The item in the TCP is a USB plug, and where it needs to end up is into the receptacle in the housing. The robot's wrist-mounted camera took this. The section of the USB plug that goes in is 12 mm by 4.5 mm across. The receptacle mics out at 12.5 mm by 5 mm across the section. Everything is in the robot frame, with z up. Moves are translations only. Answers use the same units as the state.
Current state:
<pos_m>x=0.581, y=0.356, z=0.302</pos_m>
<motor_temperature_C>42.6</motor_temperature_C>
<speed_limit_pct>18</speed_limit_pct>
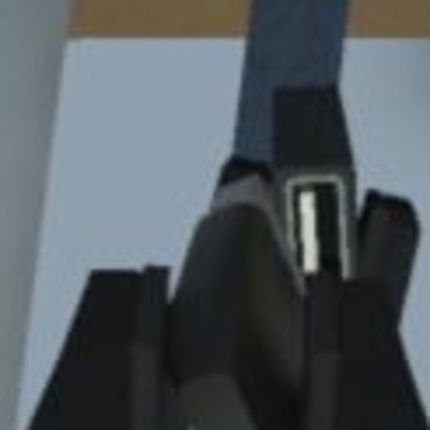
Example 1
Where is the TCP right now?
x=0.581, y=0.356, z=0.302

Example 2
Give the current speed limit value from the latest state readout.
18%
